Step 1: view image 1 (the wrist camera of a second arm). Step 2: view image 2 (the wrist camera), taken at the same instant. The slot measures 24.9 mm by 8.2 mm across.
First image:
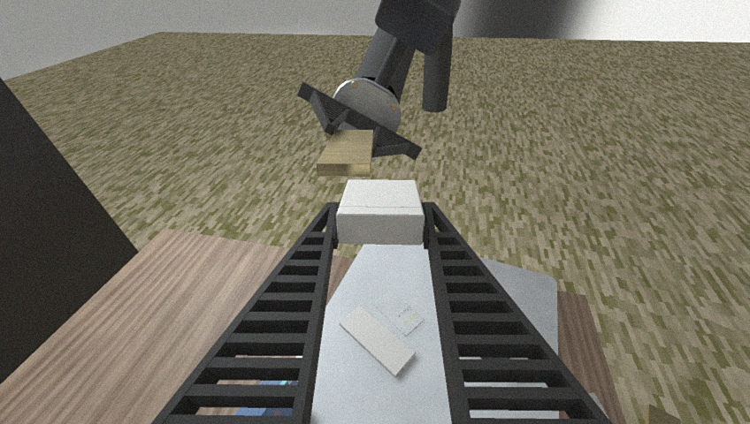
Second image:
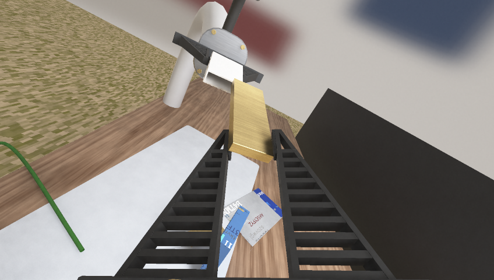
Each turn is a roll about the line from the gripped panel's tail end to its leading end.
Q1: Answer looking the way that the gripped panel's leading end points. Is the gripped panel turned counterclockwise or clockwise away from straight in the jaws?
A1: Clockwise
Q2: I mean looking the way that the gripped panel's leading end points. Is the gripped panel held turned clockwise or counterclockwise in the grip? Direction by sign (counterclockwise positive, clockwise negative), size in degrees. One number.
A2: -28
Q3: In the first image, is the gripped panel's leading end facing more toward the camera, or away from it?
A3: Toward
